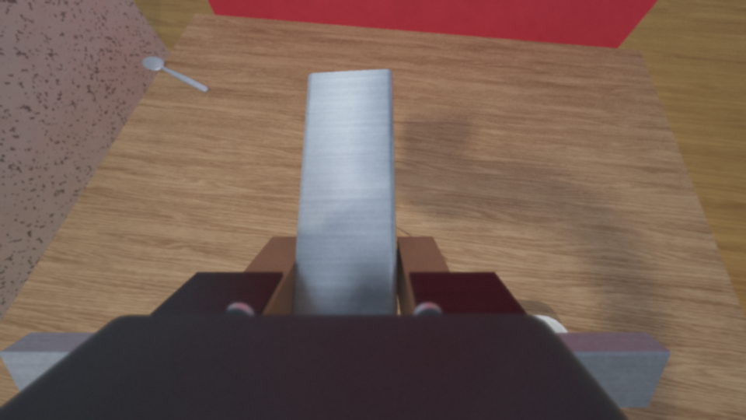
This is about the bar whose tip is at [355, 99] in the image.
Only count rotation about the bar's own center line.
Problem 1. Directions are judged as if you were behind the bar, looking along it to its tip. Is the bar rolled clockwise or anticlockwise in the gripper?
Anticlockwise
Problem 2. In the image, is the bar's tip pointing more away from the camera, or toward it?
Away
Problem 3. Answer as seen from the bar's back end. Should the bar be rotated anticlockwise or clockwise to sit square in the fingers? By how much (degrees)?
4.2° clockwise
